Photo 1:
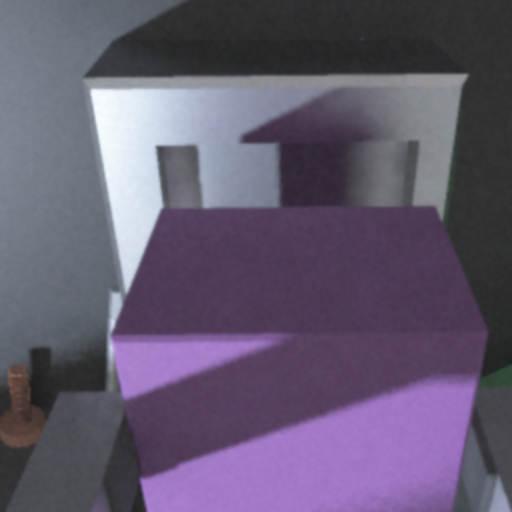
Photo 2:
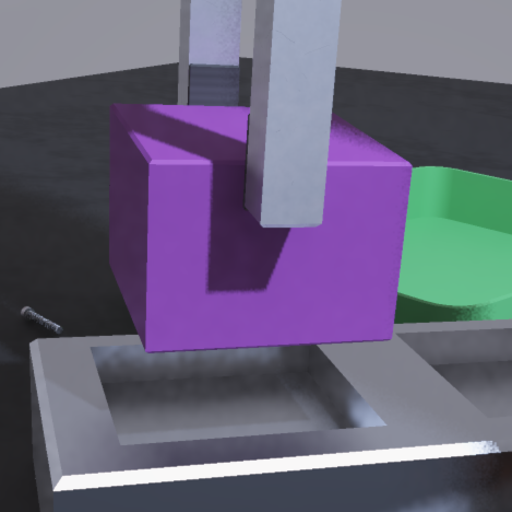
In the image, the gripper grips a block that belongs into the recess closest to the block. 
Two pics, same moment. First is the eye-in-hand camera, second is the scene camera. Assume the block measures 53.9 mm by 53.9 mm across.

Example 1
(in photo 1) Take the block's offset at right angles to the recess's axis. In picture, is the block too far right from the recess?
Yes

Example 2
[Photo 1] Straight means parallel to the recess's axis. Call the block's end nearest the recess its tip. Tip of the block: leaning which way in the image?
Right

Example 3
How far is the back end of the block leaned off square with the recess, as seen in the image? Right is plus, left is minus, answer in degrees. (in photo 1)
-4°

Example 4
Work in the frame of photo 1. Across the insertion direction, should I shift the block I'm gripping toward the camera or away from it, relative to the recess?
I should shift it toward the camera.

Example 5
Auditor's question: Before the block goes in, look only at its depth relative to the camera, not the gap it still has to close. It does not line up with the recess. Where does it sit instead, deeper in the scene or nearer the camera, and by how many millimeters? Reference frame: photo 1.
Deeper in the scene, 2.8 mm

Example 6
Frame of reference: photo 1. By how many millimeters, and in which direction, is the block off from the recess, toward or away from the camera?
2.8 mm away from the camera
